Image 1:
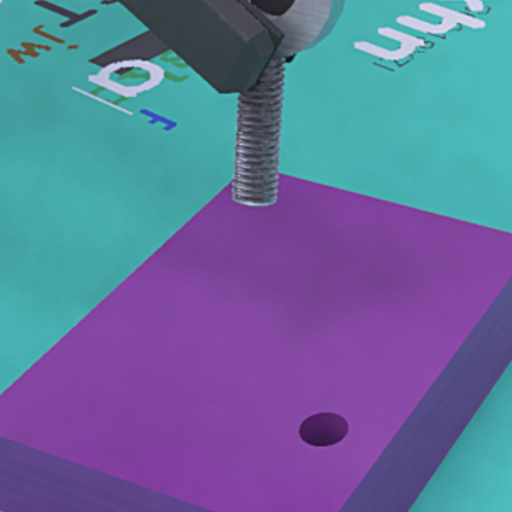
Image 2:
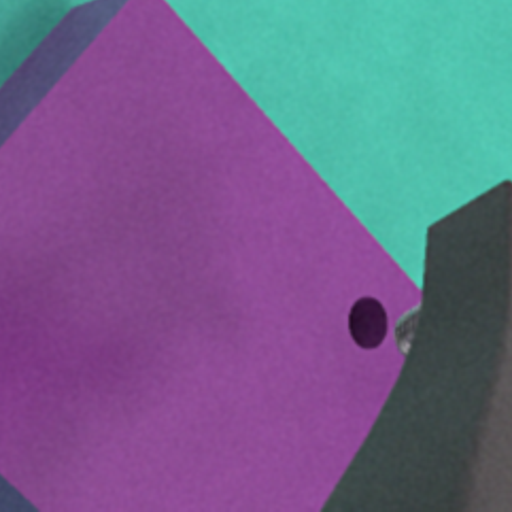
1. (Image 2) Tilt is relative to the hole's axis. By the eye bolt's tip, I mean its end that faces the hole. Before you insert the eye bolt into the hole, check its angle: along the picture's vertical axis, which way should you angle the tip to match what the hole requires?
Up
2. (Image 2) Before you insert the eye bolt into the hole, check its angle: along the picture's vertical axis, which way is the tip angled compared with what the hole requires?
Down
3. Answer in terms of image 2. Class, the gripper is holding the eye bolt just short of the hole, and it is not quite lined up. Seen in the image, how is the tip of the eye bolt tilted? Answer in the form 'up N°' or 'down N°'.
down 13°
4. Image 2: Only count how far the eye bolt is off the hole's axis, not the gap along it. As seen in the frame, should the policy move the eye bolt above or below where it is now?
Above
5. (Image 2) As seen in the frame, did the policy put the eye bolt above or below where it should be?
Below
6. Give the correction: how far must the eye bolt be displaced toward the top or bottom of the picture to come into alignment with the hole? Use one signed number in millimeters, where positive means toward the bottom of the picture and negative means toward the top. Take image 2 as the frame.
-2.3 mm
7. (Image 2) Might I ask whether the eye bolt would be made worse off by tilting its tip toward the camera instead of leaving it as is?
No
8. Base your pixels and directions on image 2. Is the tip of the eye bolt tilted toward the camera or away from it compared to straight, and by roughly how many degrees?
Away from the camera, 12°
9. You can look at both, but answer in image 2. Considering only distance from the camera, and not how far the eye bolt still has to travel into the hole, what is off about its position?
It is too close to the camera
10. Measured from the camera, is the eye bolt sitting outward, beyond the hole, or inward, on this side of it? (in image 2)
Inward
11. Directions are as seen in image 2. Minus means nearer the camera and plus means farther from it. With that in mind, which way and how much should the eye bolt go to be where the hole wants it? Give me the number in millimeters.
+17.0 mm
